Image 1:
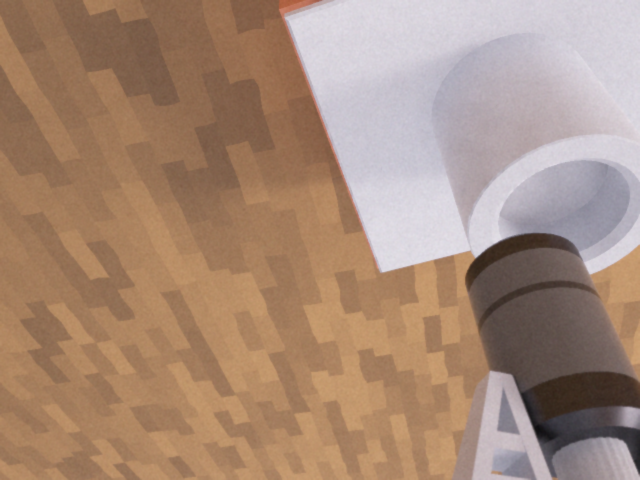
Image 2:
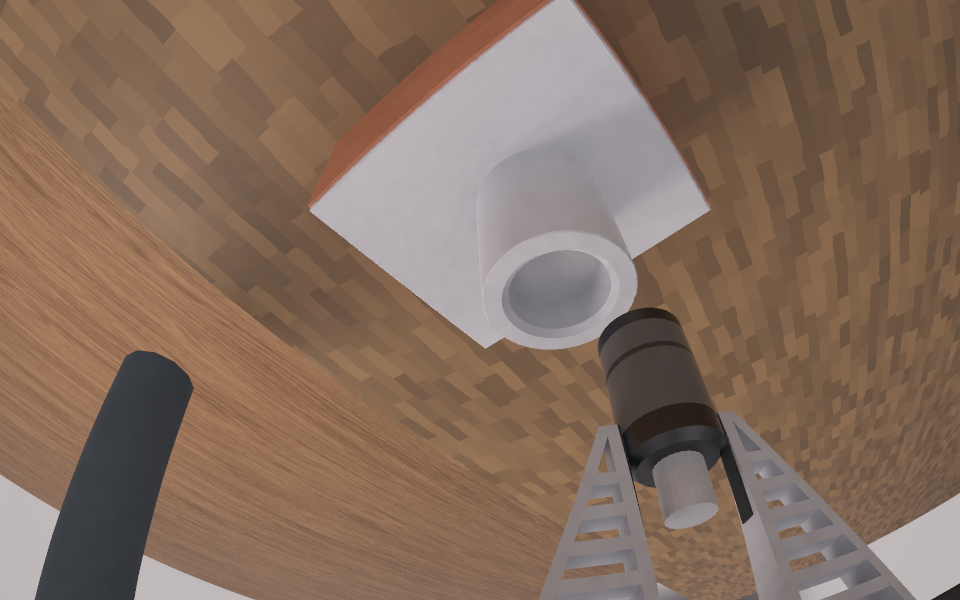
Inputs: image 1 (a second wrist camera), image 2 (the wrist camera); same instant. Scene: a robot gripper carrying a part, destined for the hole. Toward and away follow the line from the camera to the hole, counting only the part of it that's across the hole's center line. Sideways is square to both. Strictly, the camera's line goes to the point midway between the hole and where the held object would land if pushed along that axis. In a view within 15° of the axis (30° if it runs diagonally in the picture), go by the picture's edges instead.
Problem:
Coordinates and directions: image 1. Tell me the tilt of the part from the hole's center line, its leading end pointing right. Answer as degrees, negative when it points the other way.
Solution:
+1

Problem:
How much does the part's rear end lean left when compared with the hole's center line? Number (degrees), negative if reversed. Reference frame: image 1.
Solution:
+1

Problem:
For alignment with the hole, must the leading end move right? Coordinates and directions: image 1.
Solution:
Yes

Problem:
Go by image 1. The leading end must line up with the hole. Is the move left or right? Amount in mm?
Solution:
Right, 12.5 mm

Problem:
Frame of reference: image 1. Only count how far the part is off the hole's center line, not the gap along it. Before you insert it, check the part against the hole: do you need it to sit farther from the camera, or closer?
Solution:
Farther

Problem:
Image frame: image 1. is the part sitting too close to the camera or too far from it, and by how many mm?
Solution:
too close to the camera, 12.1 mm

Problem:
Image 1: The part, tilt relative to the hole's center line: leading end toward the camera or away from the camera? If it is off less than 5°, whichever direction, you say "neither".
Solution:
neither

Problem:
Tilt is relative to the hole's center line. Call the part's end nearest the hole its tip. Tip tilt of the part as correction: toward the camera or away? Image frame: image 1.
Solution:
As correction, the tip should be tilted 3° away from the camera.
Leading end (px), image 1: [518, 264]
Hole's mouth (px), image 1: [565, 218]
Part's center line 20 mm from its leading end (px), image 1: [550, 349]
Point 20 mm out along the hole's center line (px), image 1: [598, 282]
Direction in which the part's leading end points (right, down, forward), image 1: [-0.05, -0.72, 0.69]
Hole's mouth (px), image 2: [561, 296]
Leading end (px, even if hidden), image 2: [638, 335]
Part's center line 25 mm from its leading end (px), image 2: [662, 412]
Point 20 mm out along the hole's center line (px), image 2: [573, 350]
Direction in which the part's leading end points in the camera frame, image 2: [0.00, -0.64, 0.77]
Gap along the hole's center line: 18.4 mm
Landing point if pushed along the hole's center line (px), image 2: [621, 288]
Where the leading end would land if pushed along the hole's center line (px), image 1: [496, 206]
